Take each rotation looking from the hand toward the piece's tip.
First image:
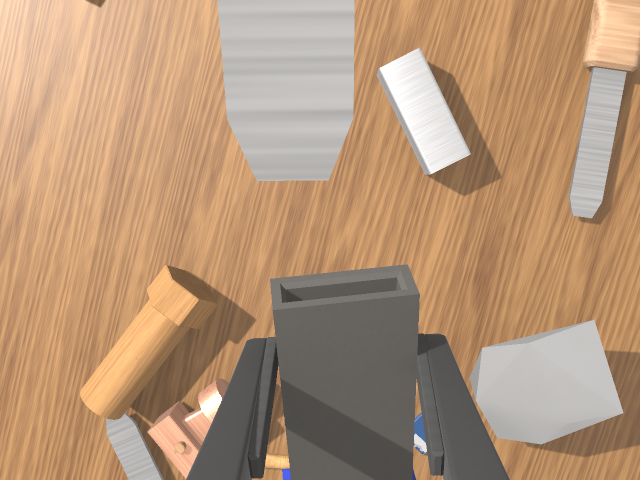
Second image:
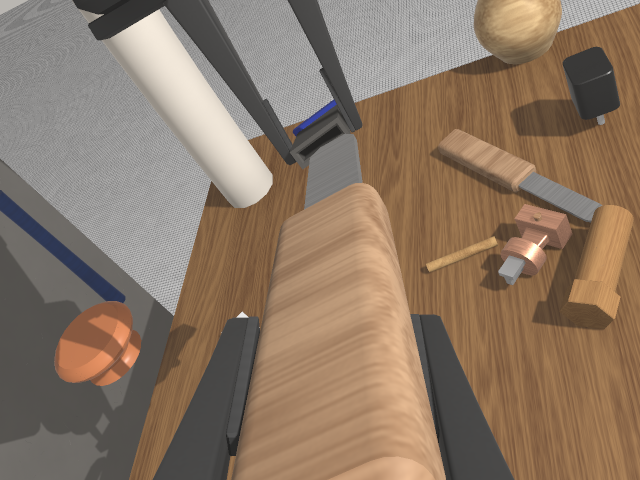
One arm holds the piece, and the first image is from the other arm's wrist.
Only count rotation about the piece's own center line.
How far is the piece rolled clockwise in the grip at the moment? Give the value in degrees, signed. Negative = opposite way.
-28.0
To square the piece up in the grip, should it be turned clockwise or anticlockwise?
clockwise
